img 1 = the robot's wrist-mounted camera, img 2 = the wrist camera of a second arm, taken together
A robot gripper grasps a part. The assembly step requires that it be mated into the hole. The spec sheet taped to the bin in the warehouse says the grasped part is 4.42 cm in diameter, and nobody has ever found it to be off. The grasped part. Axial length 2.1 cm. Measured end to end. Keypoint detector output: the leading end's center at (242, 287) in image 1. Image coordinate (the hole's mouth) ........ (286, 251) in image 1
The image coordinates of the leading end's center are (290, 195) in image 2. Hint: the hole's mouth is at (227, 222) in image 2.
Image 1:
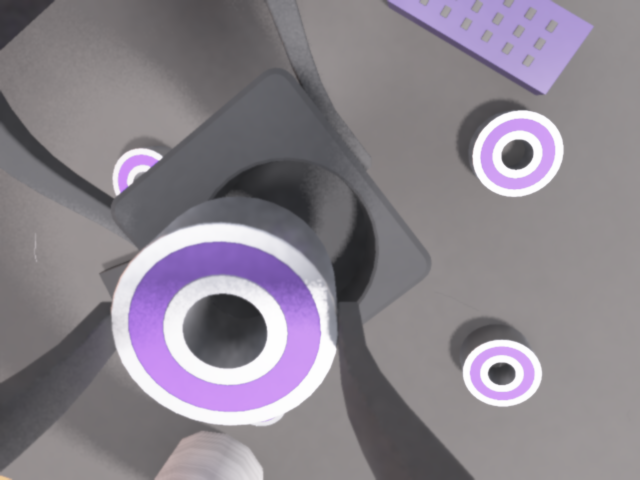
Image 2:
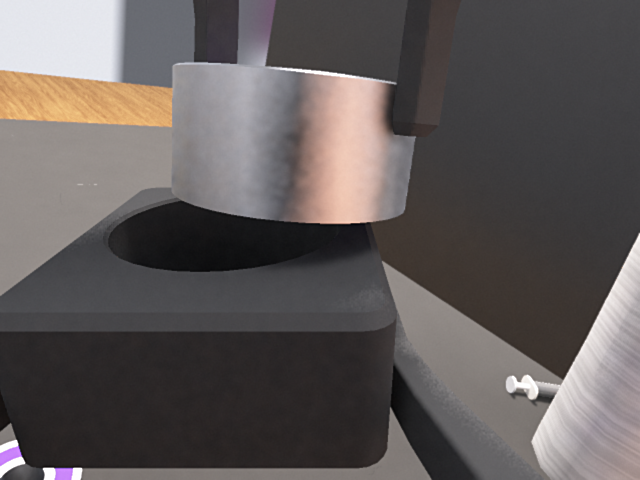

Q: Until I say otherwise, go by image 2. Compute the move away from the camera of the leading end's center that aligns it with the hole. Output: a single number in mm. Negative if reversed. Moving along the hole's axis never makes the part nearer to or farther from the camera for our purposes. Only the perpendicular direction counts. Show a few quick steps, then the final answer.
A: Leading end at (290, 195), hole at (227, 222)
Gap along the axis ≈ 5.7 mm
Pushed straight in, it lands at (291, 222)
Its miss has a component of 3.9 px nearer to the camera
Scale that way ≈ 1.67 px/mm
Offset = 3.9 / 1.67 = 2.3 mm
Answer: 2.3
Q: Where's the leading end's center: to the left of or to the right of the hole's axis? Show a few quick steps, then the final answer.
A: Leading end at (290, 195), hole at (227, 222)
Gap along the axis ≈ 5.7 mm
Pushed straight in, it lands at (291, 222)
Its miss has a component of 63.5 px to the right
Scale that way ≈ 5.04 px/mm
Offset = 63.5 / 5.04 = 12.6 mm
Answer: Right
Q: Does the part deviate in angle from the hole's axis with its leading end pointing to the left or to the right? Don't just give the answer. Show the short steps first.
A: Leading end at (290, 195)
20 mm back along its center line: (298, 87)
If it were straight, that would be at (287, 87)
The difference has a component of 11.9 px to the right
At about 5.52 px/mm, that's 11.9 / 5.52 = 2.2 mm
Its rear end leans asin(2.2 / 20) = 6° that way, so its leading end points to the left
Answer: Left
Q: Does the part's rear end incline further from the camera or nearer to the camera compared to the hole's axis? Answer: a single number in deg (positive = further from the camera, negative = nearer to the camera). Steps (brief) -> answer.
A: If it were straight, the part would be seen about 74° from end-on
It's seen about 80° from end-on
Its rear end leans 80 - 74 = 6° further from the camera, so its leading end points nearer to the camera
Answer: 6
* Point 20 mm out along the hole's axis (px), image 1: (280, 270)
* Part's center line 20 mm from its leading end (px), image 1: (226, 328)
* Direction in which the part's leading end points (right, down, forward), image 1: [-0.01, -0.31, 0.95]
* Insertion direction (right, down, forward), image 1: [-0.01, -0.17, 0.98]
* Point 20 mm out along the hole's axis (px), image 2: (219, 119)
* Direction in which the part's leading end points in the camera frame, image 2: [-0.09, 0.96, 0.27]
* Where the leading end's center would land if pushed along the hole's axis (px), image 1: (245, 280)
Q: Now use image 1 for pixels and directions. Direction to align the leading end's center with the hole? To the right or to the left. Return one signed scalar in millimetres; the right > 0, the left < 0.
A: 10.4
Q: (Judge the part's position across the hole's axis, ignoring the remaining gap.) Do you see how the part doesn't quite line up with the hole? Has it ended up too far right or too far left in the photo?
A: It's ended up too far left.
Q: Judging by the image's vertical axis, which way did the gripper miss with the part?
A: Down
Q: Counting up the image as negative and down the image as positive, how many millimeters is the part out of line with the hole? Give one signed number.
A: +7.5 mm
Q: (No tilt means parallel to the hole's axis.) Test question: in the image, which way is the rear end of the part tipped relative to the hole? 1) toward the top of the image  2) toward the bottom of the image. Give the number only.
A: 2
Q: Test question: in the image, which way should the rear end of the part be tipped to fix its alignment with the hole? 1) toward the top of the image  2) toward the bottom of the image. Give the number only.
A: 1
